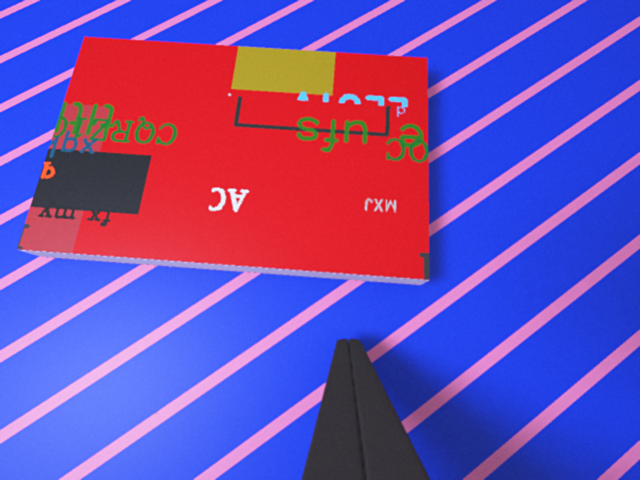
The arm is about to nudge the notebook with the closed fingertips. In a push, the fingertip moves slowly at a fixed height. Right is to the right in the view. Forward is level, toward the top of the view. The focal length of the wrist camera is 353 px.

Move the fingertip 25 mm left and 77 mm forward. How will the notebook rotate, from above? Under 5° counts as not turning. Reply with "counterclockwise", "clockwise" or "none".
counterclockwise

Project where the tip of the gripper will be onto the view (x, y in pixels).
[284, 152]

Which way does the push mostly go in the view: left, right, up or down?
up

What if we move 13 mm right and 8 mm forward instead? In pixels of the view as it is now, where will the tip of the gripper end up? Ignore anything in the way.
[382, 323]

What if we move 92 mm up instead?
[414, 358]
